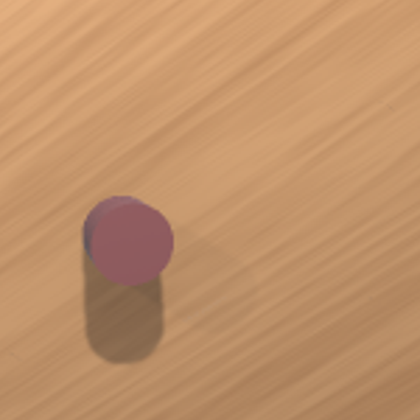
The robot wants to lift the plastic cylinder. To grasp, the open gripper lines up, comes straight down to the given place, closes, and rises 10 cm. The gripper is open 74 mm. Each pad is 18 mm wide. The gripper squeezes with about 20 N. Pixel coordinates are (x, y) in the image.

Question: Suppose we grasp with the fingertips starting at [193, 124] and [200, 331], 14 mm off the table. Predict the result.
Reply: The fingers miss it, and close on air.
